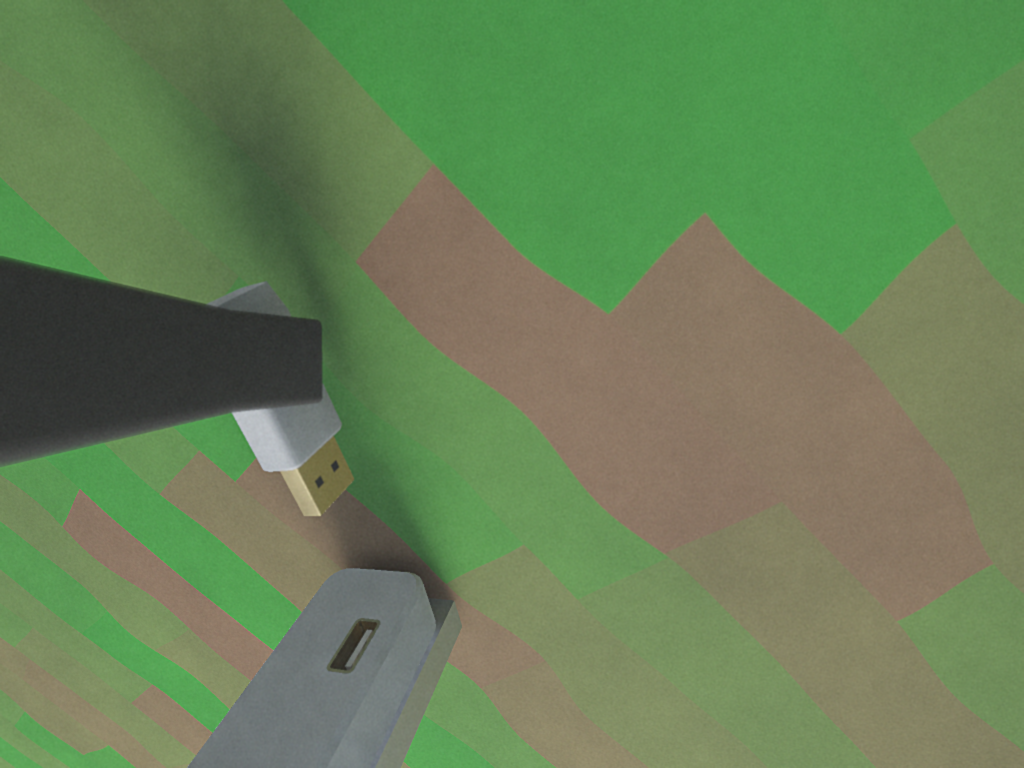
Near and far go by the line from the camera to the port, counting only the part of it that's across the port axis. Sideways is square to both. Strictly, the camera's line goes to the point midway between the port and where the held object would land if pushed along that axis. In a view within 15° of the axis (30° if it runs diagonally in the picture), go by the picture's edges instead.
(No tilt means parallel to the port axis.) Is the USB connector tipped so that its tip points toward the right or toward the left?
Its tip points toward the right.
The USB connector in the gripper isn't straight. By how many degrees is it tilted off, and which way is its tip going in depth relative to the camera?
4°, tip toward the camera
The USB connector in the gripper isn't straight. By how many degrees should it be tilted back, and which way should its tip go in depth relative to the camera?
4°, tip away from the camera
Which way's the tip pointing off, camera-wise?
Toward the camera.
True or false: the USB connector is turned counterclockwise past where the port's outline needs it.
False
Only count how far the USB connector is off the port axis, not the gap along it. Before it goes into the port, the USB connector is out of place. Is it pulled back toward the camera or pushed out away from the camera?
Pushed out
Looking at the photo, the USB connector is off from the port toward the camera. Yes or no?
No
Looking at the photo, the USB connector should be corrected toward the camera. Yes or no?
Yes
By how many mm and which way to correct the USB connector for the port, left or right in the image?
6.4 mm left
